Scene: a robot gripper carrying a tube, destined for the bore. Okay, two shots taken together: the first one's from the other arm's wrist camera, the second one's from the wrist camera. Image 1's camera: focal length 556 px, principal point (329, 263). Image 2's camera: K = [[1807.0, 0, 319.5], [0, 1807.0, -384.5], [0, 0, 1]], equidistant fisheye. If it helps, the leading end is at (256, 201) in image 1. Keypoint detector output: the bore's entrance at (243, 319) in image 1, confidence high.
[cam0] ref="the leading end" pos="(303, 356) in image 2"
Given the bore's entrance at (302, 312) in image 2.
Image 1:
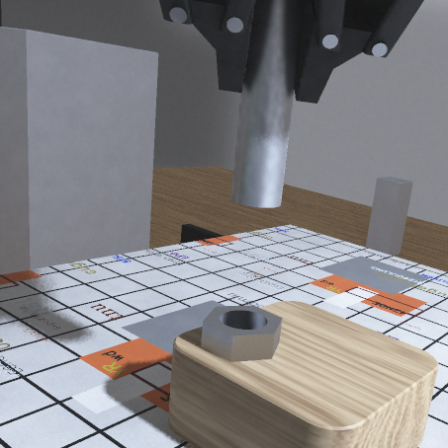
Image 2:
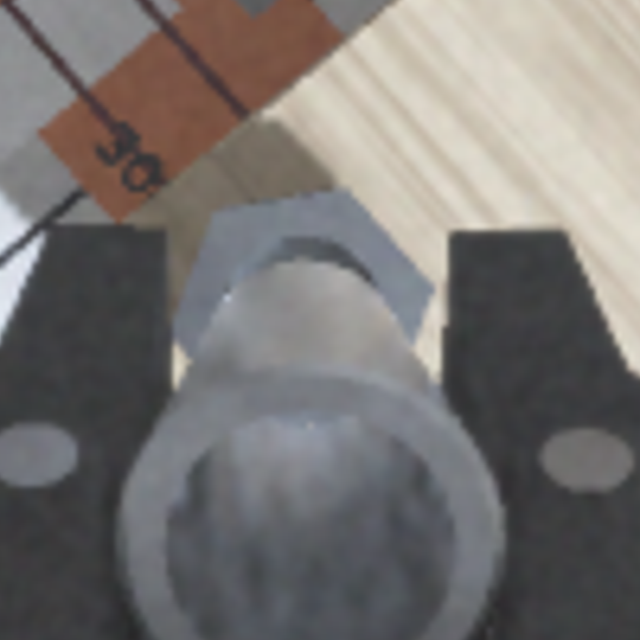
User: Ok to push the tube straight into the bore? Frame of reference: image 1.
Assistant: Yes. It's lined up and straight, so slide it straight in.
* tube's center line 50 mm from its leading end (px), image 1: (271, 48)
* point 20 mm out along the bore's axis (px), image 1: (249, 268)
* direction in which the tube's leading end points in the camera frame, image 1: [-0.14, 0.95, 0.29]
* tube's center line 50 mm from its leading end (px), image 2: (306, 446)
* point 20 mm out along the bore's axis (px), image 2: (302, 329)
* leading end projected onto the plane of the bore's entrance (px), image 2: (301, 313)
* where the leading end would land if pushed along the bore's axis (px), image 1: (243, 319)
